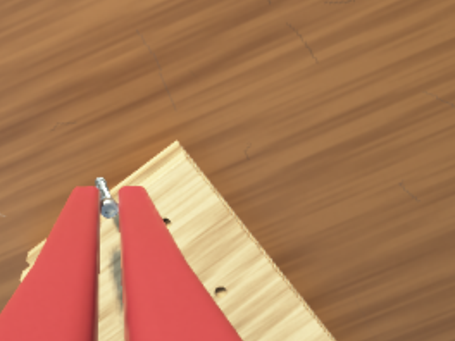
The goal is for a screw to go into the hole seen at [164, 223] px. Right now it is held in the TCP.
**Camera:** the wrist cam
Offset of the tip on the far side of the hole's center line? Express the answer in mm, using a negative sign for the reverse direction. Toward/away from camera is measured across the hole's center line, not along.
-15.5
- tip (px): [100, 182]
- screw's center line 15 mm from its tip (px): [107, 203]
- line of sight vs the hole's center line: 26°
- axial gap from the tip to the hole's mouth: 2.2 mm
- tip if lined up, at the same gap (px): [165, 227]
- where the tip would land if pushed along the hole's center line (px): [100, 179]
